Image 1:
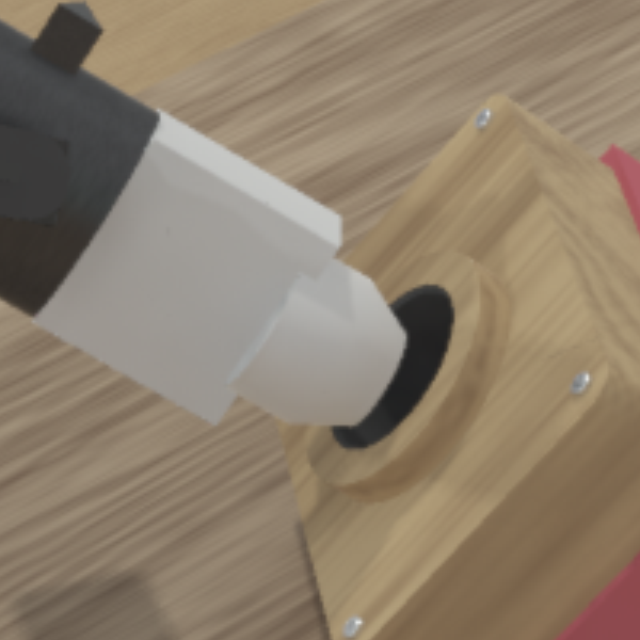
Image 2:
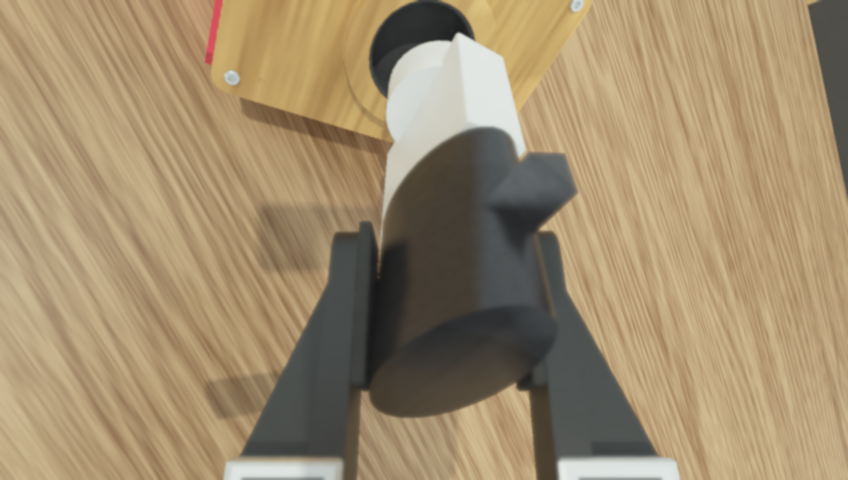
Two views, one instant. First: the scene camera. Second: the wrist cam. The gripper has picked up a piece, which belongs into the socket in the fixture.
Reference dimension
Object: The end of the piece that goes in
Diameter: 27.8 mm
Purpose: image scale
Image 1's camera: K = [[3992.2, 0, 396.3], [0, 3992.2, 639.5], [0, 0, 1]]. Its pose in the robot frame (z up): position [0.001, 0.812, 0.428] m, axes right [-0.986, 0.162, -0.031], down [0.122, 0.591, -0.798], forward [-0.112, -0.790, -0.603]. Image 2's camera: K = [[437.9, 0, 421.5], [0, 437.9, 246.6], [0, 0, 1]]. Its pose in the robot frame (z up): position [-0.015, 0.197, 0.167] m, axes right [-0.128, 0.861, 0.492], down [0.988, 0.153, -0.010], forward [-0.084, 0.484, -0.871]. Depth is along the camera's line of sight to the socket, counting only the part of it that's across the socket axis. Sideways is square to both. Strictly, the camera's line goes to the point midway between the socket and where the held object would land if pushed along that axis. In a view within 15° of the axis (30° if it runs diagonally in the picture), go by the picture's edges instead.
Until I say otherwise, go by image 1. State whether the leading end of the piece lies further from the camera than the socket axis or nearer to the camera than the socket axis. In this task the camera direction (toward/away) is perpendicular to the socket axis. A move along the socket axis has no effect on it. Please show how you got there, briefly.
Image 1: tip at (376, 378), socket at (391, 366)
Image 2: tip at (438, 74), socket at (423, 59)
Let g be the gap along the axis, d the offset away from image 1's camera, and s the offset downward in image 1
s ≈ 3.1 mm
In image 1 it looks 1.0 mm out along the axis: 0.89 g + 0.45 d = 1.0
In image 2 it looks 1.7 mm across the axis (right is positive): -0.84 d - 0.54 s = 1.7
Solving: g = 3.2 mm, d = -4.0 mm
Answer: Nearer
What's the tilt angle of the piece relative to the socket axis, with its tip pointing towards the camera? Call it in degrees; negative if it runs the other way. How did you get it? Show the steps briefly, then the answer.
If it were straight, the piece would be seen about 63° from end-on
It's seen about 77° from end-on
Its tail end leans 77 - 63 = 14° further from the camera, so its tip points nearer to the camera
Answer: 14
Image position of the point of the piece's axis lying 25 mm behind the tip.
(249, 305)
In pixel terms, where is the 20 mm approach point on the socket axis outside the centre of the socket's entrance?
(301, 309)
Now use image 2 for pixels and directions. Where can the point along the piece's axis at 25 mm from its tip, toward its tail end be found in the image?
(440, 123)
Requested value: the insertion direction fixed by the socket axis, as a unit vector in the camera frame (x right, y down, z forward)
[-0.23, -0.73, 0.64]
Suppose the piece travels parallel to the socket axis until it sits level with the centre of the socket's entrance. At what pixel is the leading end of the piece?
(435, 69)
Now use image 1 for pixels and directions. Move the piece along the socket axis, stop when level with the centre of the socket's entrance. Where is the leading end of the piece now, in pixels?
(391, 387)
